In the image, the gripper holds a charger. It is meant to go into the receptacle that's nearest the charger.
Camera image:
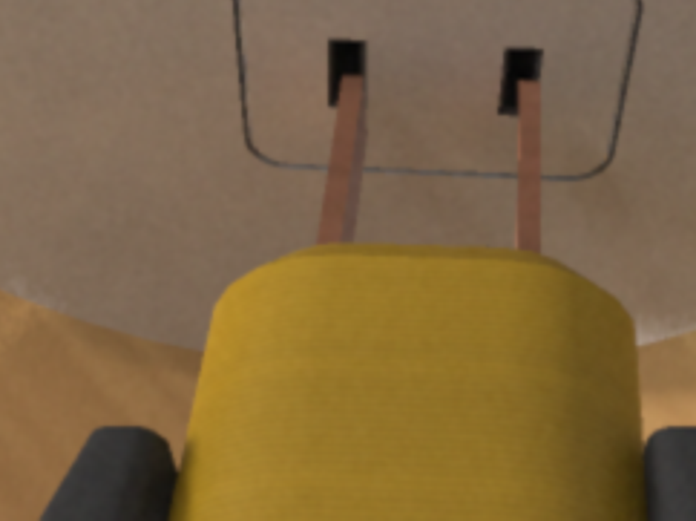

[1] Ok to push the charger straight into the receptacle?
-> No. Roll the charger 3° clockwise, as seen from its back end. Move the charger 0.0007 m left and 0.0012 m towards the camera. Then slide it straight in.
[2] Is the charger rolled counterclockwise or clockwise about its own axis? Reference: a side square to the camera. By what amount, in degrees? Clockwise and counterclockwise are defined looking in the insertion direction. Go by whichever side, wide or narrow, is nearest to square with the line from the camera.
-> 4° counterclockwise
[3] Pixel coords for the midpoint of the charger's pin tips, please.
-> (442, 104)
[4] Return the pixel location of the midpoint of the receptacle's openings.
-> (433, 78)
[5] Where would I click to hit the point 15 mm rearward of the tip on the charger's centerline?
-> (428, 284)
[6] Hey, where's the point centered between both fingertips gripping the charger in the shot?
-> (410, 492)
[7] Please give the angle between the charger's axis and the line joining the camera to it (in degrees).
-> 49
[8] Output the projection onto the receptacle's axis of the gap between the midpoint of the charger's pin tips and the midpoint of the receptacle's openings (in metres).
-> 0.0013
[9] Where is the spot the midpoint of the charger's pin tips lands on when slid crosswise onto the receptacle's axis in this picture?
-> (433, 92)
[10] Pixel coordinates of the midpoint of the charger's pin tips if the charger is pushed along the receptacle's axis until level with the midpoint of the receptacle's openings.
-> (442, 90)
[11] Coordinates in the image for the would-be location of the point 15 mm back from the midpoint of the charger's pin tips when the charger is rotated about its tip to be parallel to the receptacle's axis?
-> (434, 287)
